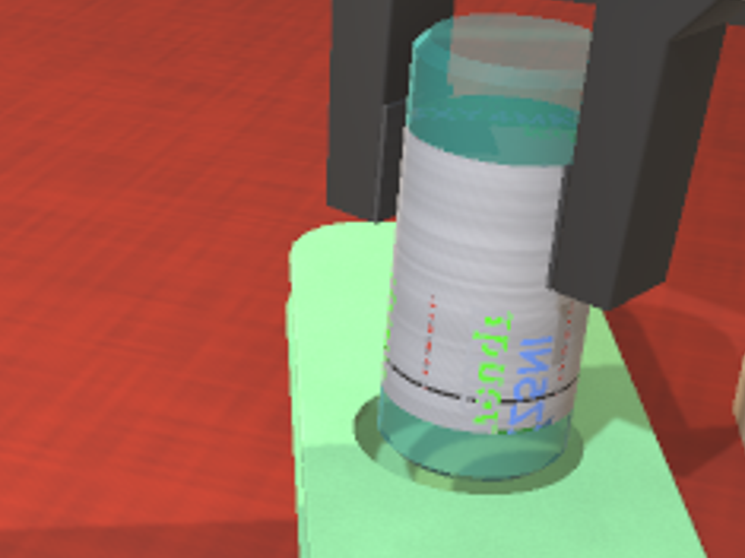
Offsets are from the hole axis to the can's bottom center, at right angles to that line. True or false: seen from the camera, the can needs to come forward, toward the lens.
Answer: False
